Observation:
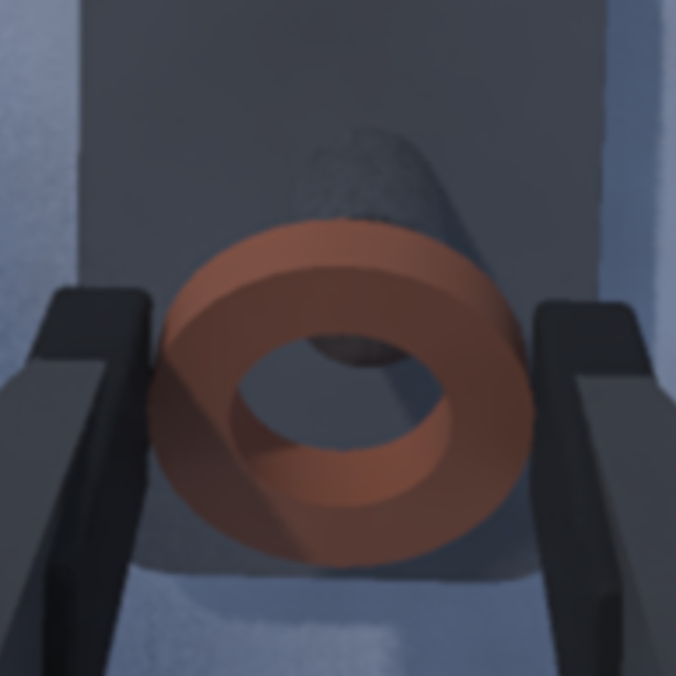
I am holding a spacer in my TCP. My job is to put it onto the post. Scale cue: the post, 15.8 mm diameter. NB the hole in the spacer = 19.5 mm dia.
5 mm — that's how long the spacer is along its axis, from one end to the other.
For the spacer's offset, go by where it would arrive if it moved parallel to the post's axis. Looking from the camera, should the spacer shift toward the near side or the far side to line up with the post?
Far side
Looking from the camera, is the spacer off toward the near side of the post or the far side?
Near side
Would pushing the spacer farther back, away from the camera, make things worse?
No
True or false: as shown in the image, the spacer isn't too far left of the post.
False
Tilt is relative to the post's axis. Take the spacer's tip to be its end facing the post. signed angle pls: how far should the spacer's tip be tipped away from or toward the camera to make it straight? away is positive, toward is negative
+13°
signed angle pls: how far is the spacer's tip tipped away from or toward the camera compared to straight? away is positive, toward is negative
-13°
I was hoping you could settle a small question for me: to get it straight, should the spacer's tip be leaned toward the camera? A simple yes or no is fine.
No
